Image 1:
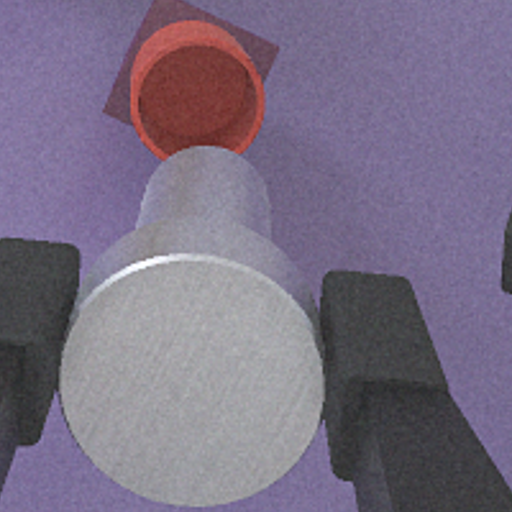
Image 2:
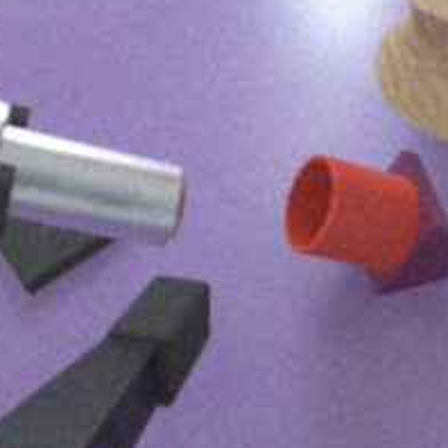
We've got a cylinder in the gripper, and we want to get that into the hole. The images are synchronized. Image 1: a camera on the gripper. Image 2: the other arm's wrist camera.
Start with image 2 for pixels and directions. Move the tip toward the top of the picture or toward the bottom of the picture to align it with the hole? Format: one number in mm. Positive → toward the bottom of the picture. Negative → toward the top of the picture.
-8.7

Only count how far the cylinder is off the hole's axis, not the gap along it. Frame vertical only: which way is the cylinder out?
Toward the bottom

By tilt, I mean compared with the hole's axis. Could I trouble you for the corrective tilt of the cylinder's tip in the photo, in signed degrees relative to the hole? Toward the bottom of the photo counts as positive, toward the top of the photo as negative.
+2°

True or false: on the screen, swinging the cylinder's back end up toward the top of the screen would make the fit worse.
False

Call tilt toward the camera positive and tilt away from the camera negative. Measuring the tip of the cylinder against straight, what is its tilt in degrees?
+6°

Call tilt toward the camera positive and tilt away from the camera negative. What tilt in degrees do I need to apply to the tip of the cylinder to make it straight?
-6°

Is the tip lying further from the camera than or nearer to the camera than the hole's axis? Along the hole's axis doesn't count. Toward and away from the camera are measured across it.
further

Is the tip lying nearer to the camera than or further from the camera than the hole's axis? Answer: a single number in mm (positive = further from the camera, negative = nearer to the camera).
2.9
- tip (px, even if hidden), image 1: (206, 202)
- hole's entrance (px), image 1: (198, 104)
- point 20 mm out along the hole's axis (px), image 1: (204, 128)
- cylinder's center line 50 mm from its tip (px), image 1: (192, 366)
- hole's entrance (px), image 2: (308, 202)
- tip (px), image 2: (176, 207)
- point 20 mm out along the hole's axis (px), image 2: (235, 184)
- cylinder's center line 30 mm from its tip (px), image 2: (50, 180)
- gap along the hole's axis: 31.9 mm
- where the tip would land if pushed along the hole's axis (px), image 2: (294, 235)
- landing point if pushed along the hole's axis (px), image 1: (195, 152)

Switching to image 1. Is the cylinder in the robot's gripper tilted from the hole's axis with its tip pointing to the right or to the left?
right

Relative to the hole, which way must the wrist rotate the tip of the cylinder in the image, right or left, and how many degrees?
Left, 6 degrees

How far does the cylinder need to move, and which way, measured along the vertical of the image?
9.2 mm toward the top

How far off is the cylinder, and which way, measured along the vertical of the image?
9.2 mm toward the bottom
